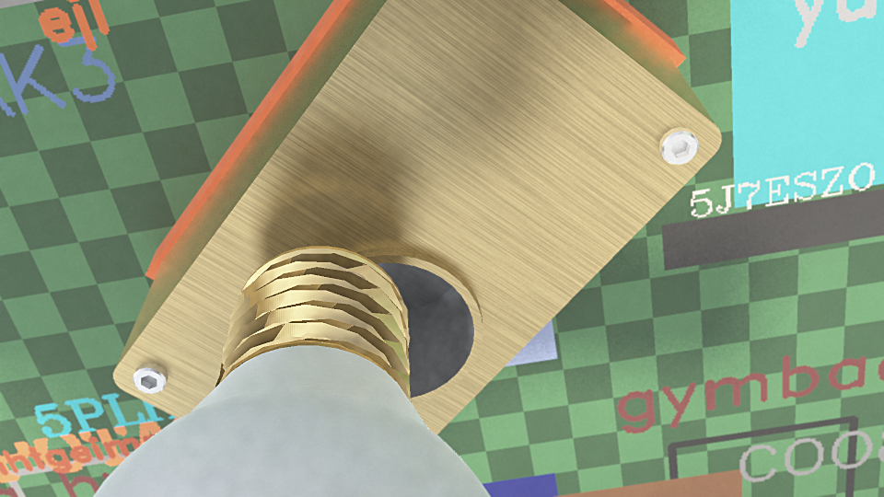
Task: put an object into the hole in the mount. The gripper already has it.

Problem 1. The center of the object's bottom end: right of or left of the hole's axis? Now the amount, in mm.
Left, 11 mm
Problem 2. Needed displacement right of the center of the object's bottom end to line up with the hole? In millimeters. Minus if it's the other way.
11
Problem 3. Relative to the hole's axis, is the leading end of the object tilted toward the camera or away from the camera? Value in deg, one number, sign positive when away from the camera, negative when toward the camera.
2
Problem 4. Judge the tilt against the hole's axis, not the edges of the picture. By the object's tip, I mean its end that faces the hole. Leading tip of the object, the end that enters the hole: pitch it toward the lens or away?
Toward the lens
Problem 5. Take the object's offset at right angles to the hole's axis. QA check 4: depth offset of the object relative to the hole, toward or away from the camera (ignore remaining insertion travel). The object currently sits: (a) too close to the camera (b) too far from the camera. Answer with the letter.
a
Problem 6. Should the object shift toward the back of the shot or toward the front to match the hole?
Toward the back
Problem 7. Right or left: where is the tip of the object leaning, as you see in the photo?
left
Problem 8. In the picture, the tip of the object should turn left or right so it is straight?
right
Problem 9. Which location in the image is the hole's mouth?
[389, 334]
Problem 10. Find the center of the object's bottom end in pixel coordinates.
[321, 316]
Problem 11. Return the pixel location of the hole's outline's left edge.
[305, 327]
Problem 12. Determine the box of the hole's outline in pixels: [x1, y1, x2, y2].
[305, 262, 474, 399]
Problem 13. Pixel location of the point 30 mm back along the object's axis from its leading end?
[308, 452]
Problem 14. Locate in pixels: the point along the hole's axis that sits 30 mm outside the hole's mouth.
[384, 467]
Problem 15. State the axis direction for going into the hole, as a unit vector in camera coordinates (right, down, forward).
[-0.03, -0.51, 0.86]
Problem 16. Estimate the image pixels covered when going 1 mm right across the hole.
6.2
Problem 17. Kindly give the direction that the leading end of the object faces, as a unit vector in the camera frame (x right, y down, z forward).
[-0.06, -0.49, 0.87]
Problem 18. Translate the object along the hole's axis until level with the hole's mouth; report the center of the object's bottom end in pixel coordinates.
[325, 289]
